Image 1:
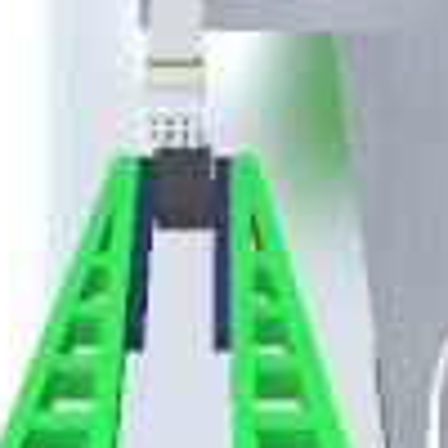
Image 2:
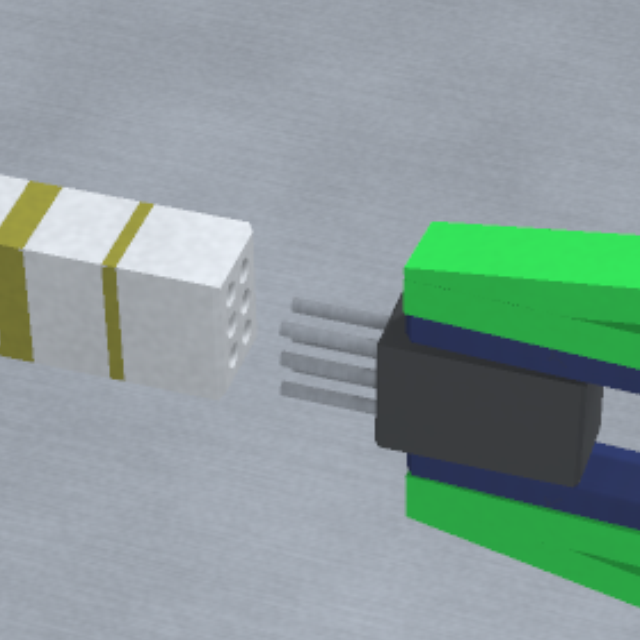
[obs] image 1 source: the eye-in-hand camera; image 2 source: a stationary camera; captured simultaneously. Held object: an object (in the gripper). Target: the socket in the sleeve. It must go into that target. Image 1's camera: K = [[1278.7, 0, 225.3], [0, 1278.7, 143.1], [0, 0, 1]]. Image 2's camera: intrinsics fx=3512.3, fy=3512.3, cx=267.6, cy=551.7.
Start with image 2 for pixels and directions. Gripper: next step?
Swing the object's back end 2° toward the camera, pivoting on its tip. Shift the object 1.5 mm up in the image and 1.6 mm toward the camera. Then slide it straight in.
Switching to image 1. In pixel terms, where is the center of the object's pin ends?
(184, 139)
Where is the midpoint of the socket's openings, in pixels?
(171, 129)
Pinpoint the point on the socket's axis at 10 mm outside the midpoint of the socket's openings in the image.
(168, 164)
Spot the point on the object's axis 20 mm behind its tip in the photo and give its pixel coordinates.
(184, 212)
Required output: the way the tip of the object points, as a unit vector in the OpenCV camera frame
[-0.03, -0.53, 0.85]
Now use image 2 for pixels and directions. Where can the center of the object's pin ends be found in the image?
(287, 346)
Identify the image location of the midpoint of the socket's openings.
(239, 312)
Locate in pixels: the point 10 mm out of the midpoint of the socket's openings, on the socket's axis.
(384, 341)
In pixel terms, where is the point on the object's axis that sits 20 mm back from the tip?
(584, 406)
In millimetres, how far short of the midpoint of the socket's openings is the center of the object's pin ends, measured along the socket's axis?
3.2 mm
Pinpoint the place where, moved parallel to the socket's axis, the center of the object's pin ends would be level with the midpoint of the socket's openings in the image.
(241, 337)
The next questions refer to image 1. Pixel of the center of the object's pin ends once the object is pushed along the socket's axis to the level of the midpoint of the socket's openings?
(185, 127)
